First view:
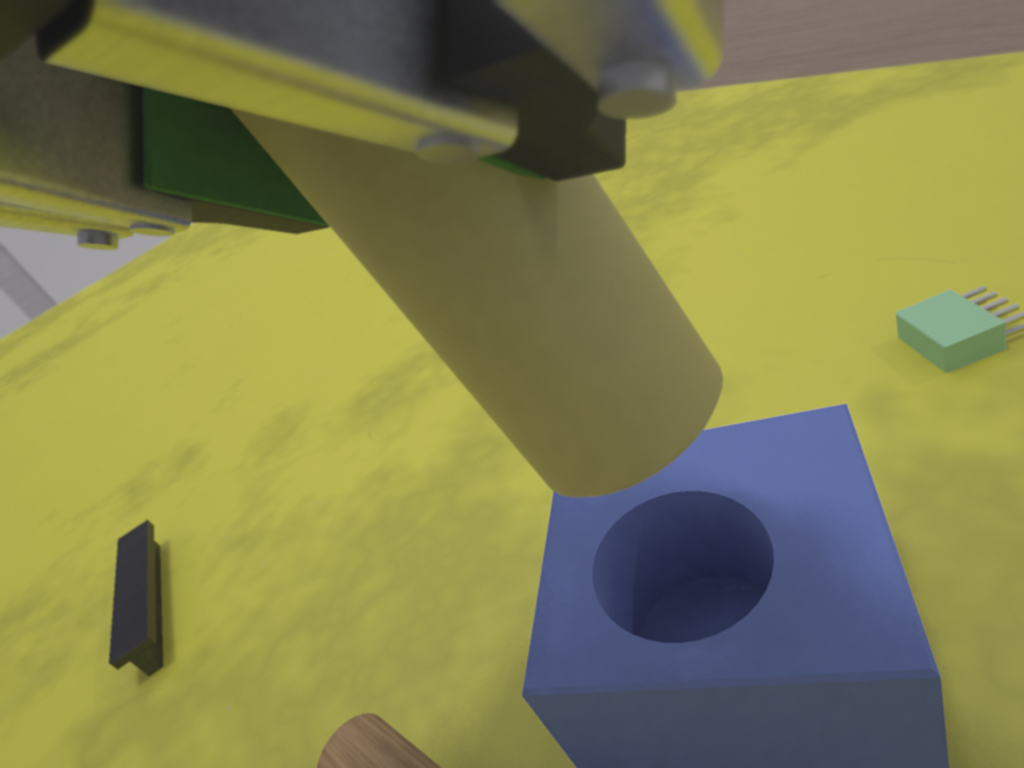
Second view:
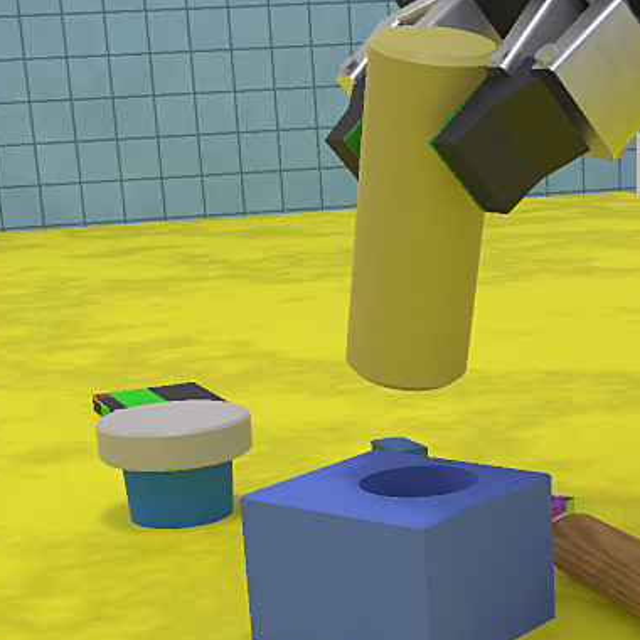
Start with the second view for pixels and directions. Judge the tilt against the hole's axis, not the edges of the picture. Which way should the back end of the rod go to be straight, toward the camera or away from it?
Away from the camera, by 14°.

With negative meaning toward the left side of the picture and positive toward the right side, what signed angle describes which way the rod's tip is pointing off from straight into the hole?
-8°

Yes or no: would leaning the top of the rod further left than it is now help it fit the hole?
yes

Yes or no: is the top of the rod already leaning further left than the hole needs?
no

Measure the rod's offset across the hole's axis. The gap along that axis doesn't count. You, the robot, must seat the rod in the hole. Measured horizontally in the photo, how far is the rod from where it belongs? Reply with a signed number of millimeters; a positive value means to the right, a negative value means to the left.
-1.6 mm

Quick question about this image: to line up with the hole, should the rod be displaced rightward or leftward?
It should be displaced rightward.
